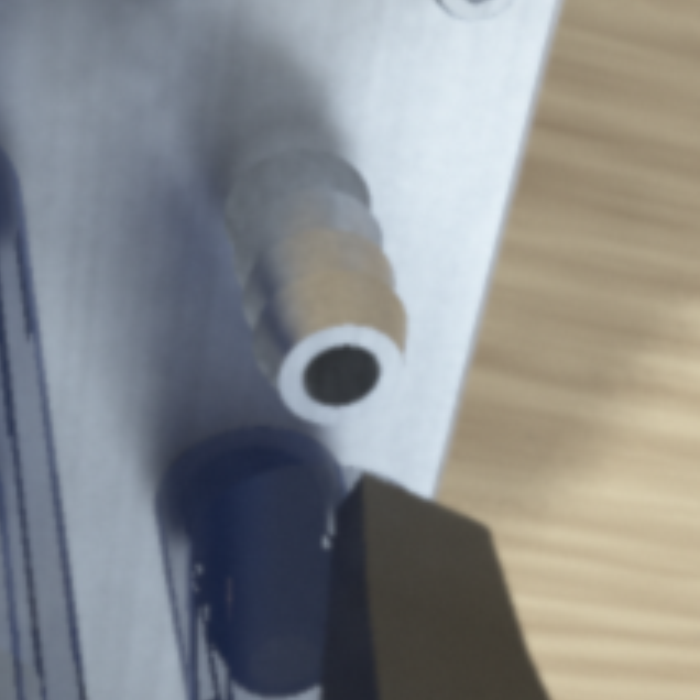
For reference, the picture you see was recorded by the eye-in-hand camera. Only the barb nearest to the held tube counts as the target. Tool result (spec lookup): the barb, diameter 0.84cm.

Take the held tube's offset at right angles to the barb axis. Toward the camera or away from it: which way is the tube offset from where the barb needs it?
Toward

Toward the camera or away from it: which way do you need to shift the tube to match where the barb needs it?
Away

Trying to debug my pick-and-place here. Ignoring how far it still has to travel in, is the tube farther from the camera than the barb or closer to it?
Closer

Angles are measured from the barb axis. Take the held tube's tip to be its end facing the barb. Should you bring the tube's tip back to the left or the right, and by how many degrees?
The left, 7°

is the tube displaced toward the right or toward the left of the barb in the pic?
toward the left
